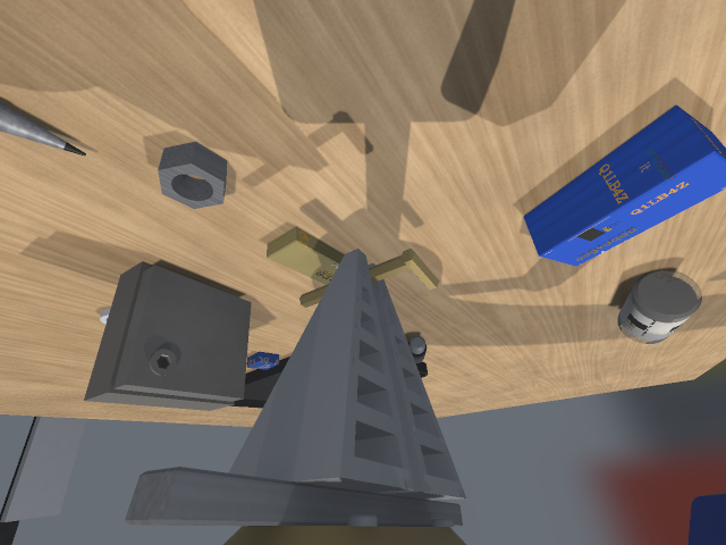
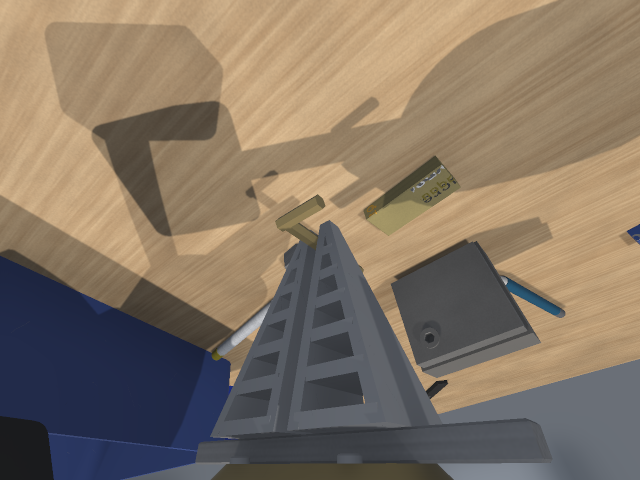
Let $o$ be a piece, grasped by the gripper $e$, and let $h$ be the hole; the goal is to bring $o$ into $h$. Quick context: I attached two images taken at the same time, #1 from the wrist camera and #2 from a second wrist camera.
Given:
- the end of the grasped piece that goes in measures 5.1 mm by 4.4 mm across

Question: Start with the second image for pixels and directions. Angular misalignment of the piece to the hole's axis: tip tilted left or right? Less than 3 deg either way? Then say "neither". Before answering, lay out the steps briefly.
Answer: Tip at (359, 272)
30 mm back along its center line: (312, 240)
If it were straight, that would be at (312, 240)
The difference has a component of 0.0 px right
At about 2.32 px/mm, that's 0.0 / 2.32 = 0.0 mm
Its back end leans asin(0.0 / 30) = 0° that way
Final answer: neither

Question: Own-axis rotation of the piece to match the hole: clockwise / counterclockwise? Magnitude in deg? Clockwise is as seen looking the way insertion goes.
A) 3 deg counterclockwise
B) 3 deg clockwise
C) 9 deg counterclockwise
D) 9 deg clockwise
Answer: C

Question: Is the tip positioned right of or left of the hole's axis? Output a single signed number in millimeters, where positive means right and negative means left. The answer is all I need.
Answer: +4.4

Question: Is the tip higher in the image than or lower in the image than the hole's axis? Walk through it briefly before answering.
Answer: Tip at (359, 272), hole at (429, 337)
Gap along the axis ≈ 75.0 mm
Pushed straight in, it lands at (433, 323)
Its miss has a component of 13.1 px up in the image
Scale that way ≈ 1.76 px/mm
Offset = 13.1 / 1.76 = 7.4 mm
Final answer: higher

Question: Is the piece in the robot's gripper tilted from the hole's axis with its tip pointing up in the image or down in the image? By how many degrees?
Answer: 0 deg
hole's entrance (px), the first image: (163, 361)
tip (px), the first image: (303, 301)
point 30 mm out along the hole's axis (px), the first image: (207, 345)
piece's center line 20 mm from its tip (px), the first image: (348, 283)
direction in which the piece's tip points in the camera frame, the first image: [-0.83, 0.33, 0.44]
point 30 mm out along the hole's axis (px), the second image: (403, 322)
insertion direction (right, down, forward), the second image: [0.65, 0.45, 0.61]
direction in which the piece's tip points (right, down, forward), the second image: [0.65, 0.45, 0.61]
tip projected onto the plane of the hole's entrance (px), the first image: (178, 349)
